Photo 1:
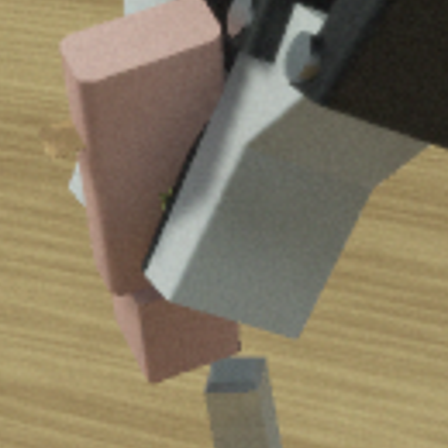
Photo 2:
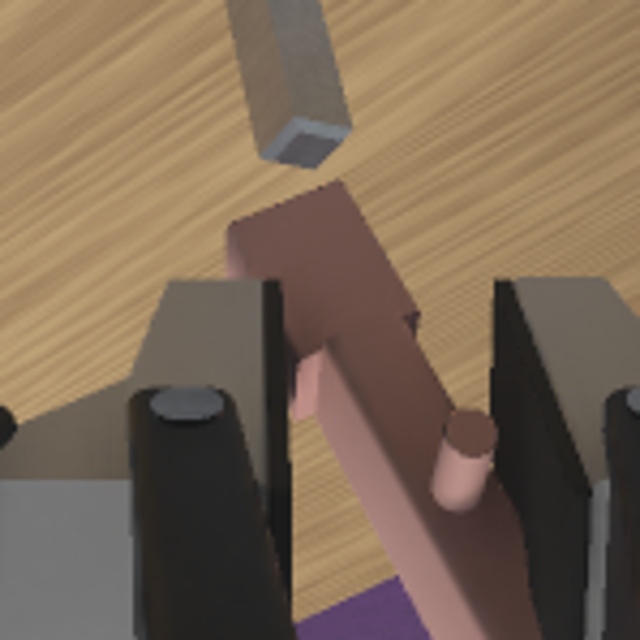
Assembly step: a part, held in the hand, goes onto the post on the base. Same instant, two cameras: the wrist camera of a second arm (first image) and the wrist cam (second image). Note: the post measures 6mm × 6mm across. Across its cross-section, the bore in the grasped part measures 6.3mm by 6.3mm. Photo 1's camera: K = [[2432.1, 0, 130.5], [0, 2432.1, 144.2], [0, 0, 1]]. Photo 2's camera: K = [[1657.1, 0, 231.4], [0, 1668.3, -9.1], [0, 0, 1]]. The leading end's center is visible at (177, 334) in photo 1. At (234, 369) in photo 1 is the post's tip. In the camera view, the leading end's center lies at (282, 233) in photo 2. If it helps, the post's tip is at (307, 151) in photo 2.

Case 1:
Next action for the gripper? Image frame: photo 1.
Tilt the part's rear end 2.8 deg left and 15.4 deg farther from the camera, pivoting on its leading end. Roll it 29.9 deg clockwise, as seen from its rear end. Move the part 5.2 mm right and 1.7 mm closer to the camera. Then slide it straight on.
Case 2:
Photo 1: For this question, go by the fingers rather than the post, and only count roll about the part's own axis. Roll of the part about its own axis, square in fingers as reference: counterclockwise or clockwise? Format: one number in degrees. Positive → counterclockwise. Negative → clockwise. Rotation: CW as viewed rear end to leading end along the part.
-0.9
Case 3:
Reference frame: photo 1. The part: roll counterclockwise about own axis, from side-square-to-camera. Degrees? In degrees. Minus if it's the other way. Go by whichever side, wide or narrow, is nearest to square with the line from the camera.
16.3
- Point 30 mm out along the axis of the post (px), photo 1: (189, 133)
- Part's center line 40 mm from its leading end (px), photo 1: (144, 70)
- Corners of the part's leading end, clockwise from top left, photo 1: (113, 316), (205, 283), (243, 353), (149, 387)
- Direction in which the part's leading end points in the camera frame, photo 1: [0.09, 0.68, 0.72]
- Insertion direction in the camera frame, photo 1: [0.17, 0.84, 0.52]
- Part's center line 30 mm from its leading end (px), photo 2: (461, 555)
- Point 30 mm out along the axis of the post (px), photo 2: (387, 490)
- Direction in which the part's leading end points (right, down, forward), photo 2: [-0.42, -0.70, 0.58]
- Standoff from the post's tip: 4.7 mm
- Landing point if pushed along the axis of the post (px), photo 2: (272, 187)
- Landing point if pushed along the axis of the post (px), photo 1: (184, 368)
